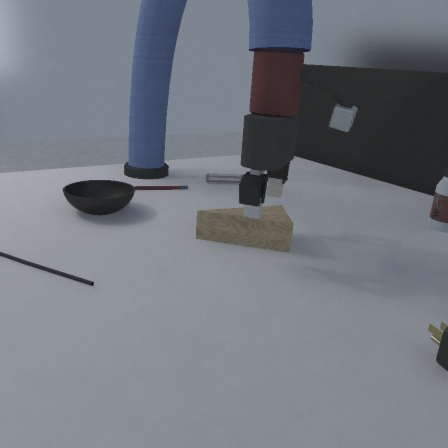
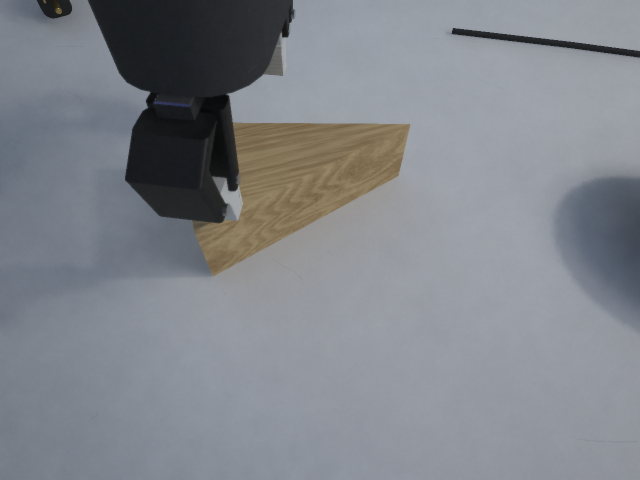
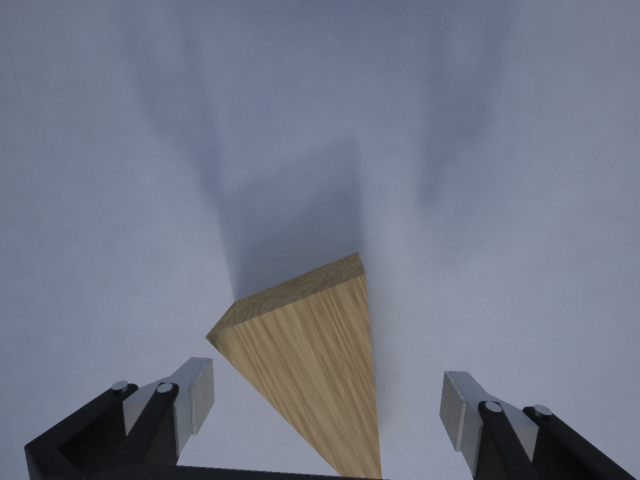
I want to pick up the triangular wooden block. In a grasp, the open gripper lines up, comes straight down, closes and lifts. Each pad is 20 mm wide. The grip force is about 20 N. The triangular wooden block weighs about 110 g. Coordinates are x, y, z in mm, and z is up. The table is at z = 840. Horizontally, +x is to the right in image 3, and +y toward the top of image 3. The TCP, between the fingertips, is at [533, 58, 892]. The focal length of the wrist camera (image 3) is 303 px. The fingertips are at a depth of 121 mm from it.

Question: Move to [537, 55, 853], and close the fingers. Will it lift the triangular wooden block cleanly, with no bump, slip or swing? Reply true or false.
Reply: false

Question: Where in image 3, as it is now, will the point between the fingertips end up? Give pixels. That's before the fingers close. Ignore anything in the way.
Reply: [334, 342]

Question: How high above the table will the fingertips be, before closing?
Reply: 13 mm

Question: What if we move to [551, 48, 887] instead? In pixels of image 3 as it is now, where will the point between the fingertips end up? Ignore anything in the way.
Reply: [366, 401]
